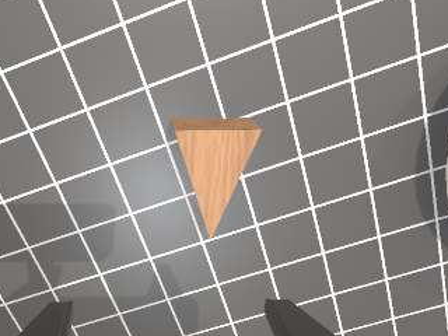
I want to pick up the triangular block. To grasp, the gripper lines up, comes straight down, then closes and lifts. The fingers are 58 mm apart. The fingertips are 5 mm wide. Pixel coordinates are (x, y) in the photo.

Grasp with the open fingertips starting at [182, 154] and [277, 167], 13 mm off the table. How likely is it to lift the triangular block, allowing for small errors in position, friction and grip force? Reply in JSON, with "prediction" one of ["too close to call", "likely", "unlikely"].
{"prediction": "unlikely"}
